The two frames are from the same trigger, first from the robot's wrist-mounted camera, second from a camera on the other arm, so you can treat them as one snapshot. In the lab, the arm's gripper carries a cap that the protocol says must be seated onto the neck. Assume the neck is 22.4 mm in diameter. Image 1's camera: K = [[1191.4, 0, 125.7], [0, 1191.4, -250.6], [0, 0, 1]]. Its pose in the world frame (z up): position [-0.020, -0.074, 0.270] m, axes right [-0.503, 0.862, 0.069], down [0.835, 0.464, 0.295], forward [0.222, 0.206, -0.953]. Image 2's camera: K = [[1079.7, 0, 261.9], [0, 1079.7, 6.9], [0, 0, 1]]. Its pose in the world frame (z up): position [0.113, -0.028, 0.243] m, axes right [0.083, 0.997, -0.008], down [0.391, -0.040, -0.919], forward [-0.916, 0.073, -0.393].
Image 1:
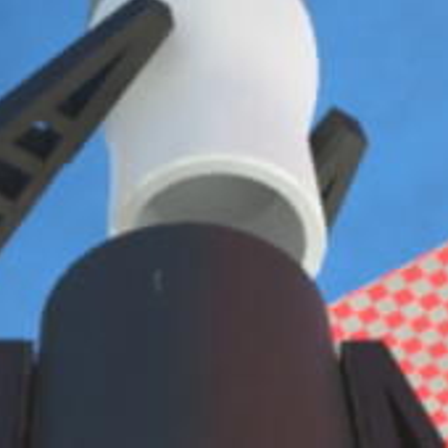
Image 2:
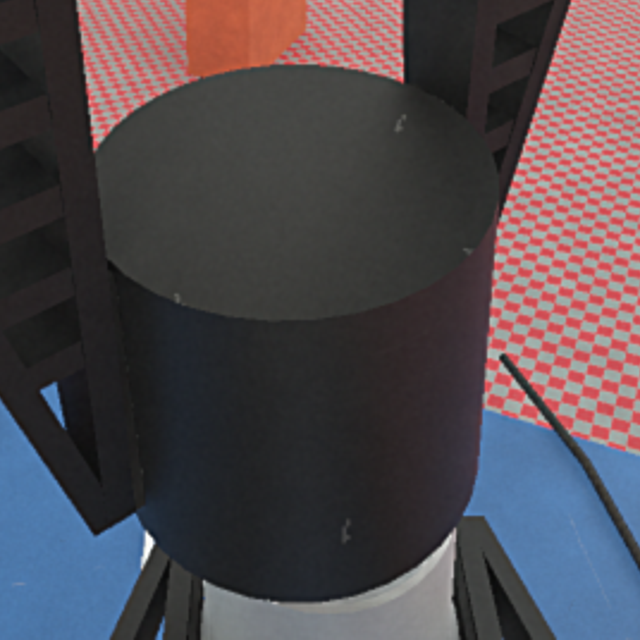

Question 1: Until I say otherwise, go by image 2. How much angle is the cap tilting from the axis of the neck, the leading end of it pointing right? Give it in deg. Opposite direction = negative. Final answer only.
0
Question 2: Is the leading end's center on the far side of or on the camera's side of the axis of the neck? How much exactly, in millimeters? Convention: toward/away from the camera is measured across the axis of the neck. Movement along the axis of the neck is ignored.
camera's side, 3.5 mm
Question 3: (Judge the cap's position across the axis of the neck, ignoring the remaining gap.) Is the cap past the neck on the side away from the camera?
No
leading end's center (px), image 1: (184, 336)
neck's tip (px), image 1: (217, 245)
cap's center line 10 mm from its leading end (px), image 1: (189, 428)
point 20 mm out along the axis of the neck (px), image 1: (232, 414)
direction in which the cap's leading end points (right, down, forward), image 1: [0.01, -0.34, 0.94]
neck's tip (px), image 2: (325, 484)
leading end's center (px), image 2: (298, 436)
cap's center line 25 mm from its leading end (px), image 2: (289, 179)
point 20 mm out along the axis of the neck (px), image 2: (321, 308)
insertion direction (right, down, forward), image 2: [0.04, 0.88, 0.47]
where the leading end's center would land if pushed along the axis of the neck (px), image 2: (301, 520)
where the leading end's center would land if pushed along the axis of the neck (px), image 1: (180, 257)
